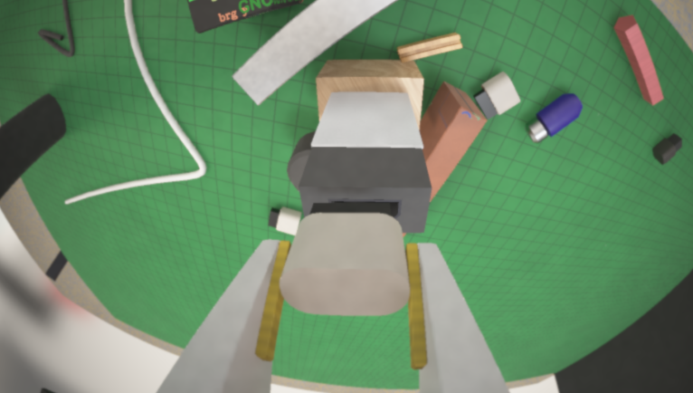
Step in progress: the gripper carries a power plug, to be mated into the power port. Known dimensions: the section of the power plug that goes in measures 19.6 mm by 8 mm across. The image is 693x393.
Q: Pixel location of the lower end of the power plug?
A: (351, 215)
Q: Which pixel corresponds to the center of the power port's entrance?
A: (364, 211)
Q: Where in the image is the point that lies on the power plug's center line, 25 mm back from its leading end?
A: (344, 286)
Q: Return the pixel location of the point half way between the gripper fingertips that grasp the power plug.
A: (347, 247)
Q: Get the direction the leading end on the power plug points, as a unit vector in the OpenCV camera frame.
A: [0.00, -0.43, 0.90]
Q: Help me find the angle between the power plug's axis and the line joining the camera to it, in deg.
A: 34°
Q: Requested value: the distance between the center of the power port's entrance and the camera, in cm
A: 8.8 cm
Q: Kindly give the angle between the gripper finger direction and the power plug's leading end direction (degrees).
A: 16°
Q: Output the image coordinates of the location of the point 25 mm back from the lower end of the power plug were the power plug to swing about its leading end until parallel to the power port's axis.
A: (344, 300)
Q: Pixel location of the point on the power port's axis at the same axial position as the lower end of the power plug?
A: (363, 235)
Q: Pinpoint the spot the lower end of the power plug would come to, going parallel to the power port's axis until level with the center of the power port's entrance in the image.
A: (354, 191)
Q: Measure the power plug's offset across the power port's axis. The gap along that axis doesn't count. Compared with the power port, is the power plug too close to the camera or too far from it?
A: Too close
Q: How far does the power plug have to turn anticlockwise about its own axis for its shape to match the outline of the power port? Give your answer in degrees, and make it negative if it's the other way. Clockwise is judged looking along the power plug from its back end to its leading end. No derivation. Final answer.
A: -1
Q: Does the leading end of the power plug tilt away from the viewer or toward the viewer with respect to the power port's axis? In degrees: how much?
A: away, 10°
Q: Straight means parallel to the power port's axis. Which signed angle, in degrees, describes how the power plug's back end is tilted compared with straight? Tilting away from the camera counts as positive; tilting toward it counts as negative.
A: -10°
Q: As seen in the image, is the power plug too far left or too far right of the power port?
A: Too far left
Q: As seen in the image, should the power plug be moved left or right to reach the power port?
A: Right
